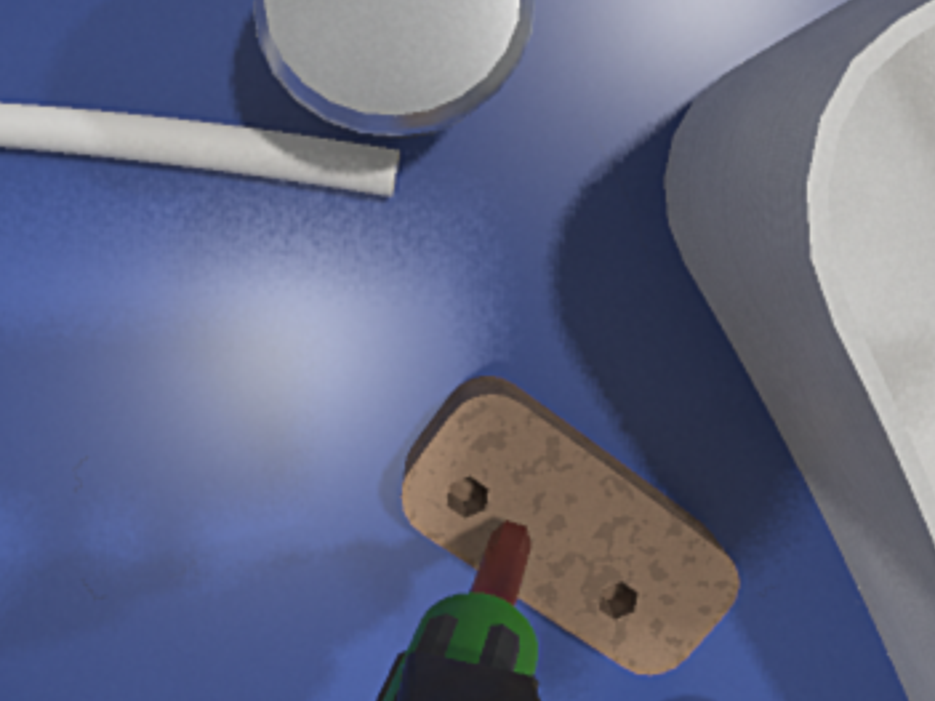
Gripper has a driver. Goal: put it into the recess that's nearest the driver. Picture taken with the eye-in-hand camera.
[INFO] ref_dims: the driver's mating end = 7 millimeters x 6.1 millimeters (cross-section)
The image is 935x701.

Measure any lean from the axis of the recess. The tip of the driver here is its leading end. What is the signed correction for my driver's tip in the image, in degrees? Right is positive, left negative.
-12°
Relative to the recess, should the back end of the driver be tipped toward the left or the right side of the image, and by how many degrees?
Toward the right side, 12 degrees
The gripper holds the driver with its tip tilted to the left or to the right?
The tip is tilted to the right.
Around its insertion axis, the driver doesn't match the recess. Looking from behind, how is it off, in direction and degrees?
Counter-clockwise by 22°
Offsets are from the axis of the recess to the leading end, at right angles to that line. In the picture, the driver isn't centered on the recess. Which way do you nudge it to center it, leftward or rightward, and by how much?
Leftward, 6.3 mm
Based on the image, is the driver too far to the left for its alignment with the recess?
No
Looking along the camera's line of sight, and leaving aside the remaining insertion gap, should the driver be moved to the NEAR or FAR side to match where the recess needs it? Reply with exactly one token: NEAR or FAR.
NEAR
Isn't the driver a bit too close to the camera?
No
